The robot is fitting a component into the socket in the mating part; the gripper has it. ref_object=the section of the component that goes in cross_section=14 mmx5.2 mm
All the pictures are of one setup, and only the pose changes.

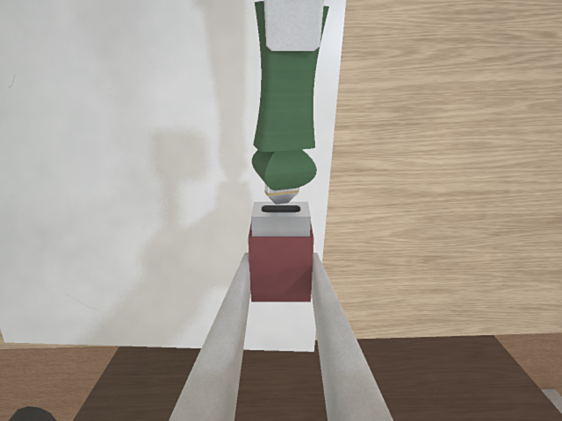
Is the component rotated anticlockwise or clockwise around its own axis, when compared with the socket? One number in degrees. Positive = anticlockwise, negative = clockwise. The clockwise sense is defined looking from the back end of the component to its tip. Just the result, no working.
21

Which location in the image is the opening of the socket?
(281,208)

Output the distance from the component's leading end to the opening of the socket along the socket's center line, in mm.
1.2

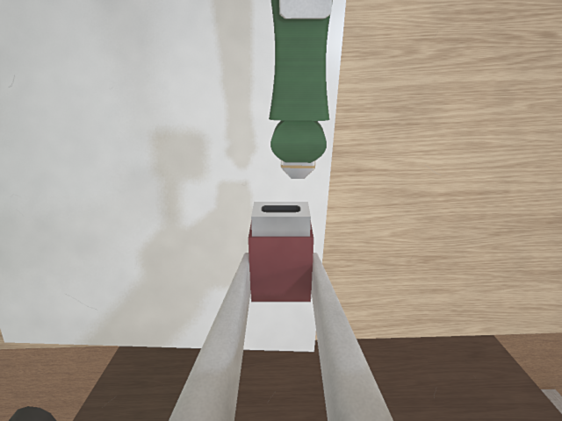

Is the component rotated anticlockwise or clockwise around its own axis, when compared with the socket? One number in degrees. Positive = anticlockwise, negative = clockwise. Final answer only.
-3

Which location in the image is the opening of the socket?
(281,208)

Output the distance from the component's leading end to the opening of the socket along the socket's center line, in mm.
10.6

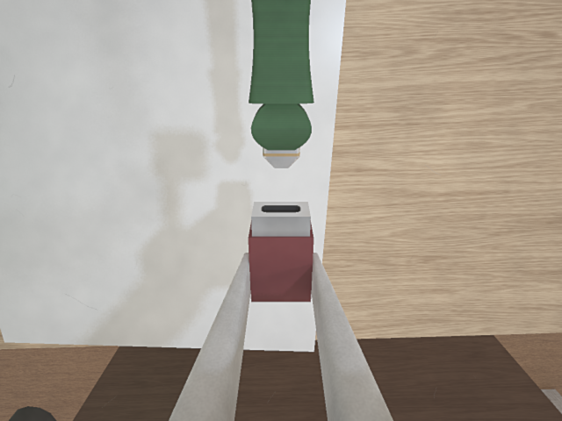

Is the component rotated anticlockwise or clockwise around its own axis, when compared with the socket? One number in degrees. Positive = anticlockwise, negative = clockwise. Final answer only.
0

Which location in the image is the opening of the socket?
(281,208)

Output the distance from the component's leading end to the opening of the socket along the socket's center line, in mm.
17.5

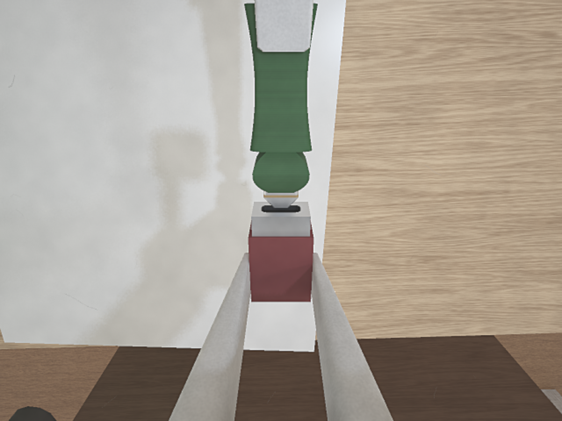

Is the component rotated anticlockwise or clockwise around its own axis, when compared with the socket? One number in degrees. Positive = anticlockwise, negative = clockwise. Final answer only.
0

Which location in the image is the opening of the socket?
(281,208)

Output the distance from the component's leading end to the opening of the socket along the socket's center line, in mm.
0.8

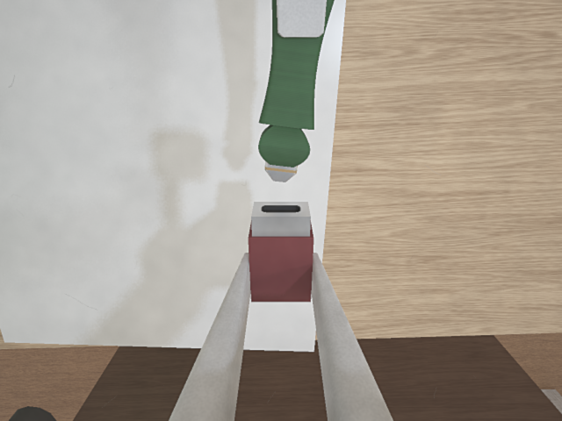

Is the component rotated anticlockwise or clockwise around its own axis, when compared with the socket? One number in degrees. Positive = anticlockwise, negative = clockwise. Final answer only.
0

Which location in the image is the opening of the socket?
(281,208)

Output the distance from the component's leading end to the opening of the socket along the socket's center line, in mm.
6.4

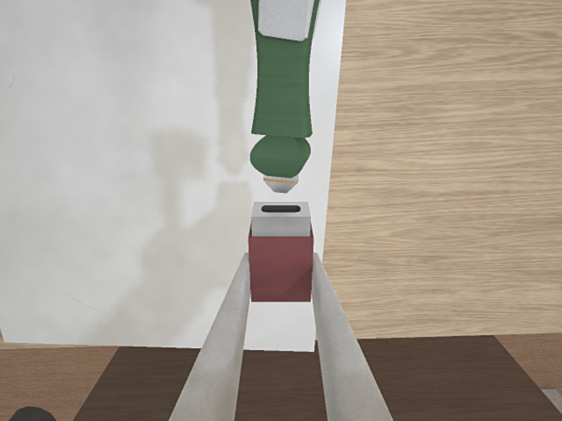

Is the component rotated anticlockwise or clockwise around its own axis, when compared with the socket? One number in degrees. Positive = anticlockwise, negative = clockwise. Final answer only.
-13

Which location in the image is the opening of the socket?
(281,208)

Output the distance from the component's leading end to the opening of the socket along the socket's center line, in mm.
5.2

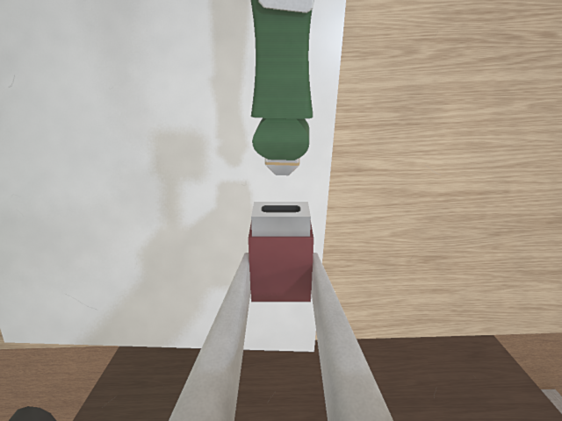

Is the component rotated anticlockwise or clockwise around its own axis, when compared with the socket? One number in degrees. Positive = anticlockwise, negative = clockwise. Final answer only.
-4

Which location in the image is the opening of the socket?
(281,208)

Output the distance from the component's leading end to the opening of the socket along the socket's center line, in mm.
12.4

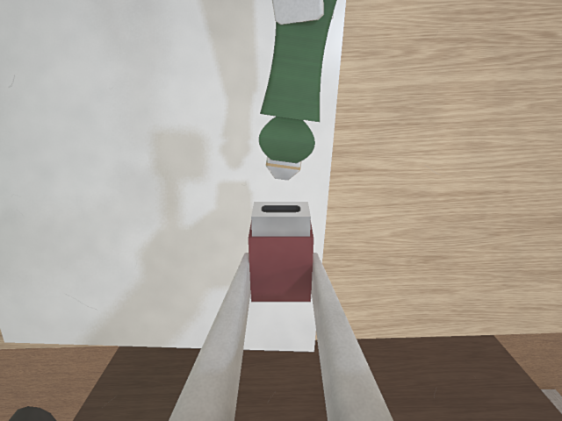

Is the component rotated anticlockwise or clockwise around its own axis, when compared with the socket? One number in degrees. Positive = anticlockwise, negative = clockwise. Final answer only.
-2

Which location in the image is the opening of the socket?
(281,208)

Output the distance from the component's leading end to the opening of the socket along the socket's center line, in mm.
11.0
